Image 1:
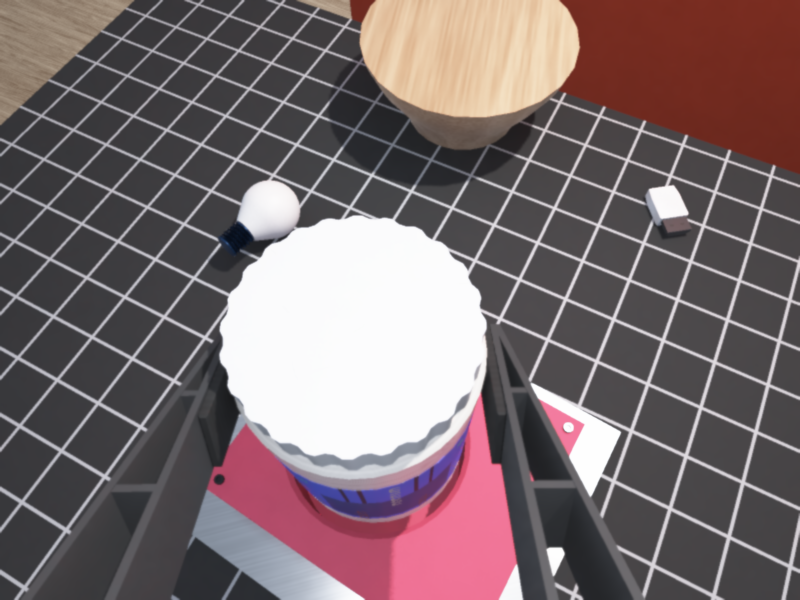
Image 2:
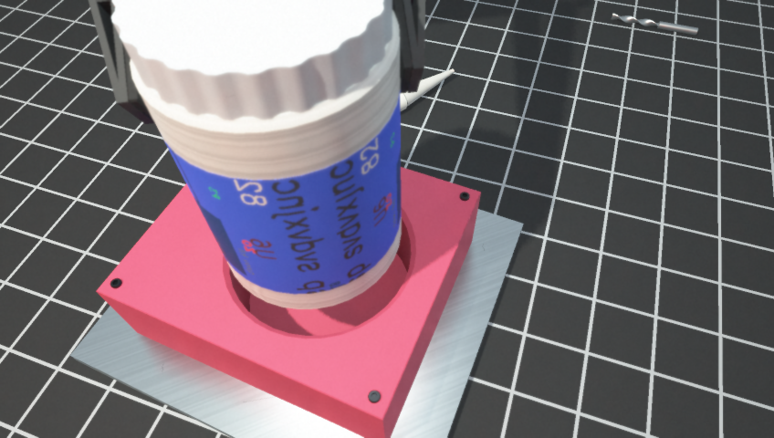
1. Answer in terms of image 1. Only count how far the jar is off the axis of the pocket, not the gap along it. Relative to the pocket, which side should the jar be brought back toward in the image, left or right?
Left
